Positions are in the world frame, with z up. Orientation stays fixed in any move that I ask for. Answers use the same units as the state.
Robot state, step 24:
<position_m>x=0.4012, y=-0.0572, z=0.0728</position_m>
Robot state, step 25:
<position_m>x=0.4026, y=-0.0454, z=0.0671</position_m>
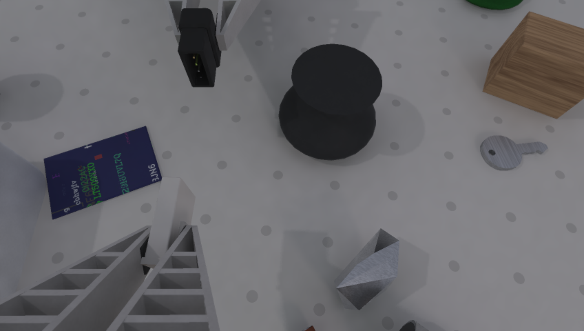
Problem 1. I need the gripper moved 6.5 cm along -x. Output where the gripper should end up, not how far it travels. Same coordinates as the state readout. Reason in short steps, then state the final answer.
Now at x=0.4026, y=-0.0454, z=0.0671
Move by x=-0.0650, y=0.0000, z=0.0000
x: 0.4026 - 0.0650 = 0.3376
y: -0.0454 + 0.0000 = -0.0454
z: 0.0671 + 0.0000 = 0.0671
Answer: x=0.3376, y=-0.0454, z=0.0671
